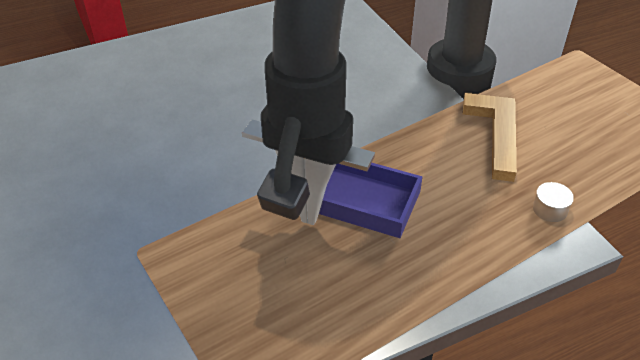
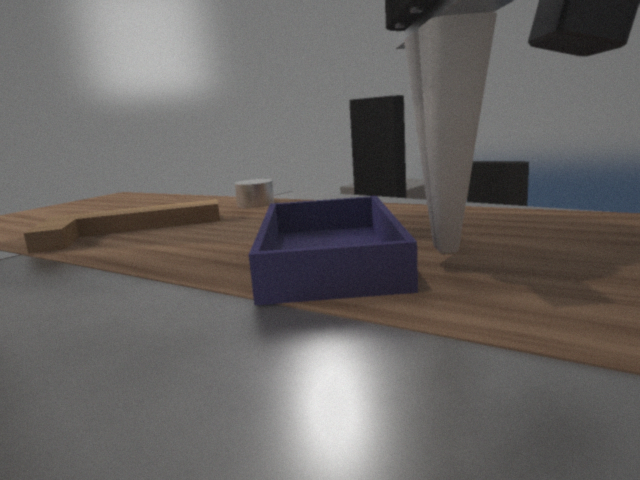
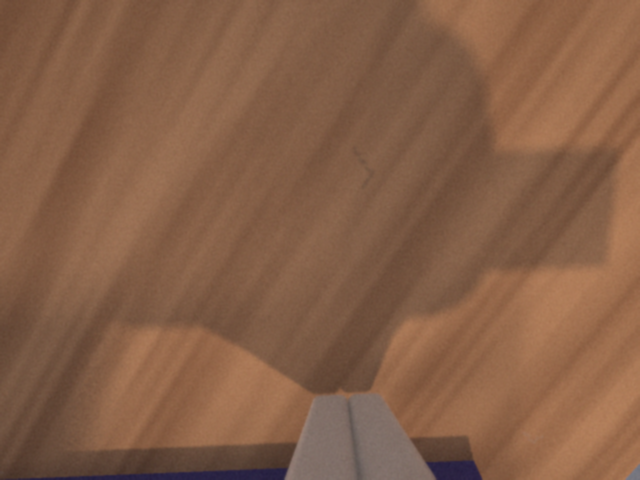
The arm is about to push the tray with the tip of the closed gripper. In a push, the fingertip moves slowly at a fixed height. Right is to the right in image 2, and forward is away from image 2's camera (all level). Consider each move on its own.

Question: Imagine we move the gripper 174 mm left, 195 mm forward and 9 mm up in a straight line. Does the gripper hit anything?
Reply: Yes

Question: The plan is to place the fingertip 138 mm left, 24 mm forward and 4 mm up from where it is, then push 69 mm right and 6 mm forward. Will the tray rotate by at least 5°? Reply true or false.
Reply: false

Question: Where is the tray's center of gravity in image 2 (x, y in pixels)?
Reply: [329, 245]
